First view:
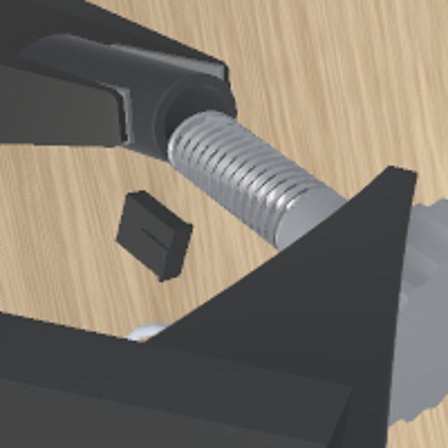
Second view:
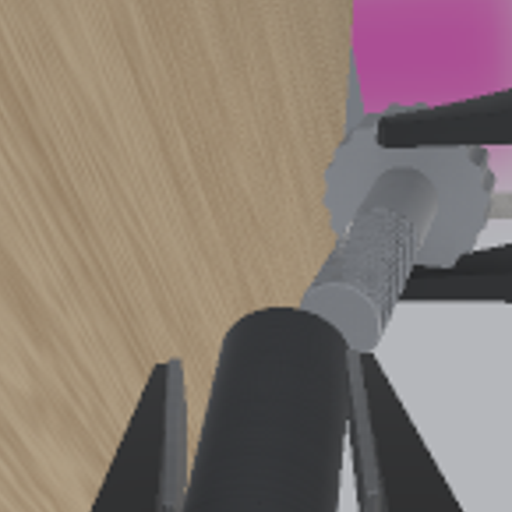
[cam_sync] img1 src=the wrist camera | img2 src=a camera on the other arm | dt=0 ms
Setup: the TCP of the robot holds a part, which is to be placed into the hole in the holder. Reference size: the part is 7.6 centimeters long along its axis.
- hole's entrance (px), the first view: x=198, y=121
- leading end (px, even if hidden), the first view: x=202, y=142
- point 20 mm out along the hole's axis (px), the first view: x=264, y=141
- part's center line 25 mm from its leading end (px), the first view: x=273, y=195
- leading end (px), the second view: x=338, y=323
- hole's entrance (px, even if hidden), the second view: x=286, y=358
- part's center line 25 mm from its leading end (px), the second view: x=368, y=266
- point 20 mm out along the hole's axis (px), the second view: x=297, y=290
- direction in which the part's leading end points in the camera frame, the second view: [-0.33, 0.45, -0.83]
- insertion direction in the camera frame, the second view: [-0.15, 0.61, -0.78]
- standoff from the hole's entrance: 11 mm
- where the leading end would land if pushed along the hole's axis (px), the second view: x=334, y=362
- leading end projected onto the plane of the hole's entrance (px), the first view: x=166, y=130
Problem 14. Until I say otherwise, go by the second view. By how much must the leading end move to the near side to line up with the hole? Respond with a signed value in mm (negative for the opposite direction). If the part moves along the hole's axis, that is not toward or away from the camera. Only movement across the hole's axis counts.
-1
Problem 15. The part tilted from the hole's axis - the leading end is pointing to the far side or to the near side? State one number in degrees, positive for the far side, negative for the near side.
-8.7
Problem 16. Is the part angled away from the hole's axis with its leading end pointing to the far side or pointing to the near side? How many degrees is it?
8.7° to the near side
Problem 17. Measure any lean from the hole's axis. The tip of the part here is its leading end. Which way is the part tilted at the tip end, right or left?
Left
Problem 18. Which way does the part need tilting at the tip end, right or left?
Right
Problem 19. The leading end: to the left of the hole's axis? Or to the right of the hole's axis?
right
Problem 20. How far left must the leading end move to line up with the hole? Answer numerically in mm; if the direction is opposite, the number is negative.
8
